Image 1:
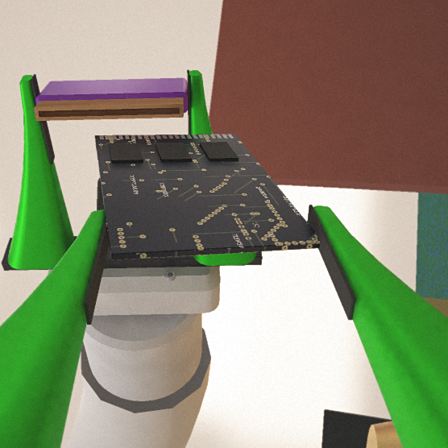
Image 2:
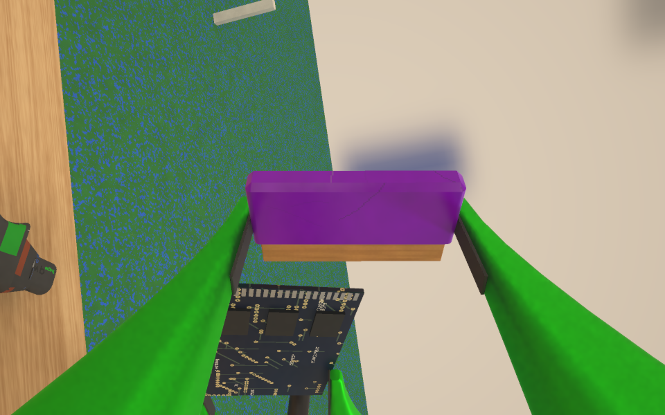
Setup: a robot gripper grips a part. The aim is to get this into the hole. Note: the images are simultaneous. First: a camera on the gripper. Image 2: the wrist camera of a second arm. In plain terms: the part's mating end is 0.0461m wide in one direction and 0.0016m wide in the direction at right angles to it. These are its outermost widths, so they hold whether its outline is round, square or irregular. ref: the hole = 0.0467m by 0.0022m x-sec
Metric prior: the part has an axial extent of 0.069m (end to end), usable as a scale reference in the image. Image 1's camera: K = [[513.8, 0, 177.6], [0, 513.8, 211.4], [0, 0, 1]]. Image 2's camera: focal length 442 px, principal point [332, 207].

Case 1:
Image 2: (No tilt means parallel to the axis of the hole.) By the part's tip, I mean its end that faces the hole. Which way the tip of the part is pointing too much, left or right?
It points too much to the right.

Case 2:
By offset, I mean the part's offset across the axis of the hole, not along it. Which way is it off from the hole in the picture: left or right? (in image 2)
Left

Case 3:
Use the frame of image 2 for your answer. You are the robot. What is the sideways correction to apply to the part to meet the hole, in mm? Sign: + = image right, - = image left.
+19.1 mm

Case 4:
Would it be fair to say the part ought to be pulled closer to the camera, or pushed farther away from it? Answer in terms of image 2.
pushed

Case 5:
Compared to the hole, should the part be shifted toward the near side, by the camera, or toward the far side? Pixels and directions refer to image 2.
Toward the far side, 5.8 mm.

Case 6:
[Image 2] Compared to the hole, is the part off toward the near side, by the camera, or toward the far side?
Toward the near side, 5.8 mm.
